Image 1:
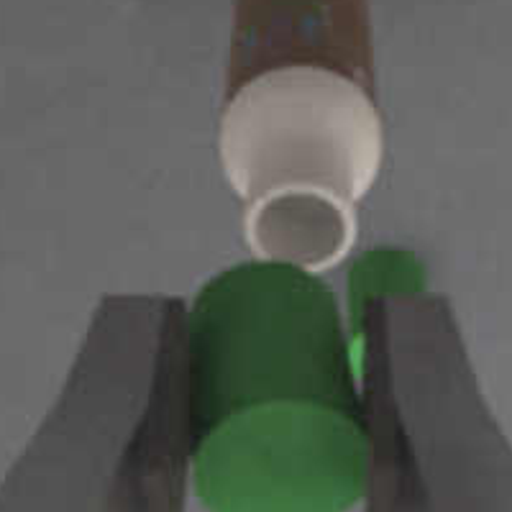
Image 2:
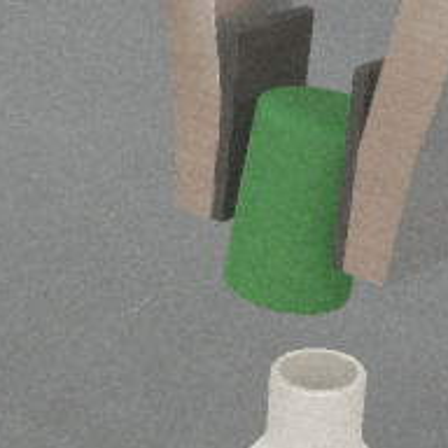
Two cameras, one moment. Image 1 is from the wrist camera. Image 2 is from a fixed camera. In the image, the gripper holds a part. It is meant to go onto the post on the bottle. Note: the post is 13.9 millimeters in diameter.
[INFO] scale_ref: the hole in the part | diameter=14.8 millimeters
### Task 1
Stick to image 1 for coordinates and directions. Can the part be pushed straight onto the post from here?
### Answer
Not yet. Tilt the part's back end 6 deg to the left and 6 deg away from the viewer, pivoting on its leading end. Shift the part 0.0041 m to the right and 0.0037 m toward the viewer. Then push it straight on.
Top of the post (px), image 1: [300, 230]
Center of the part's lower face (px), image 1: [263, 324]
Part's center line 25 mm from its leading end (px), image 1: [282, 466]
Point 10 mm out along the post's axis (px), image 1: [299, 281]
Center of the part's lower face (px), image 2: [285, 284]
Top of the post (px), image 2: [318, 370]
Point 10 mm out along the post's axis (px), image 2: [323, 309]
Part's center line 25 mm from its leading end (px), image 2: [323, 119]
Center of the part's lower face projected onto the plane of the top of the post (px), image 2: [280, 369]
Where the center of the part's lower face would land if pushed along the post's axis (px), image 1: [266, 253]
